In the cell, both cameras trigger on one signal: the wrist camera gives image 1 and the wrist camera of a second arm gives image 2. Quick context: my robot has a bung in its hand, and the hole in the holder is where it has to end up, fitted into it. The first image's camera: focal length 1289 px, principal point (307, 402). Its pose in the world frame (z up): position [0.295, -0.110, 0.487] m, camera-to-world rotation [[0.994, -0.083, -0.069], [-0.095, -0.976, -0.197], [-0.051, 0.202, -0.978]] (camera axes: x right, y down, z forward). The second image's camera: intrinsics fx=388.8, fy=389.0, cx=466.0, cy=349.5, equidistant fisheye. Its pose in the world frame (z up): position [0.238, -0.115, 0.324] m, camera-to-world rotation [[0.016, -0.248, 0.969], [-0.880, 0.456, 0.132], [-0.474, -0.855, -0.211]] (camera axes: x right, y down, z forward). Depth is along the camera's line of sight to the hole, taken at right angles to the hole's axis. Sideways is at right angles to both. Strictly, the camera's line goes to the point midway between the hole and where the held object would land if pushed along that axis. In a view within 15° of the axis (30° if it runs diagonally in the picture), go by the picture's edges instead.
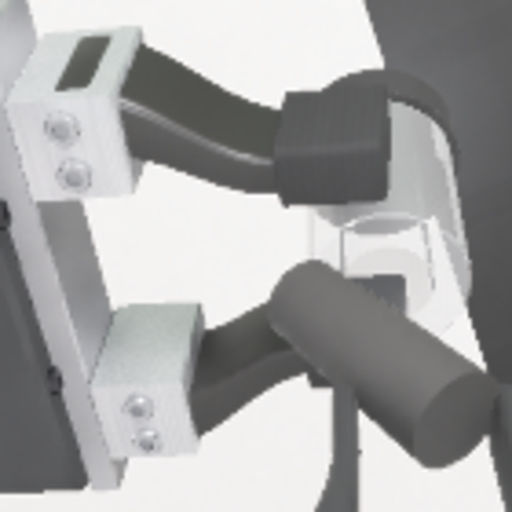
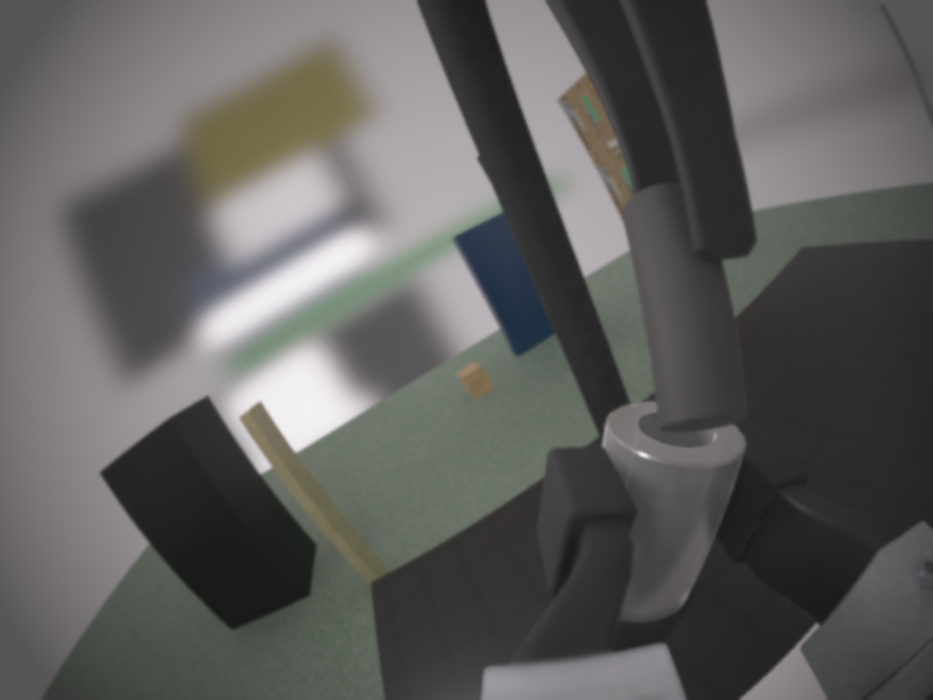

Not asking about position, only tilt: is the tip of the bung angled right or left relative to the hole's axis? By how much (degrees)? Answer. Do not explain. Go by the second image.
right, 17 degrees
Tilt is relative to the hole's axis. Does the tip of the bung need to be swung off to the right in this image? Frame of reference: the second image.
No.
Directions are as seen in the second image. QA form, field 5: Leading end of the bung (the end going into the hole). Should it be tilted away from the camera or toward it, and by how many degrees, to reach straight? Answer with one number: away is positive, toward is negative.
31°
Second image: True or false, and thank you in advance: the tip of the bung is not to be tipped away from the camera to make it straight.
False
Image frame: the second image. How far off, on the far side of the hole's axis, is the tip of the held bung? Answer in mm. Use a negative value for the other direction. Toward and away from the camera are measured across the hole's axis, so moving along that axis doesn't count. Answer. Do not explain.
-13.3
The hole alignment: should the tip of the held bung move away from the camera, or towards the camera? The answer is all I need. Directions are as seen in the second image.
away
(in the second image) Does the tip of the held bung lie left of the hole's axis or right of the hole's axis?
right
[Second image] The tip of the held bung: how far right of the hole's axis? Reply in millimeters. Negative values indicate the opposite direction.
+4.1
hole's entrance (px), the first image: (388, 286)
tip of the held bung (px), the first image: (302, 297)
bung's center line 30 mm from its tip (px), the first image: (425, 395)
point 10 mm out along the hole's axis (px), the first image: (391, 323)
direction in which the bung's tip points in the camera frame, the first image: [-0.57, -0.51, 0.64]
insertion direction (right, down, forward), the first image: [0.00, -0.64, 0.77]
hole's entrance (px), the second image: (677, 428)
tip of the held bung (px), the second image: (703, 424)
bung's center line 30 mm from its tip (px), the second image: (672, 244)
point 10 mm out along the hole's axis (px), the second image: (686, 374)
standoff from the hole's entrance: 7.0 mm
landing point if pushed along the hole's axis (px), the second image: (692, 467)
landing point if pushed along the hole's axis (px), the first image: (302, 272)
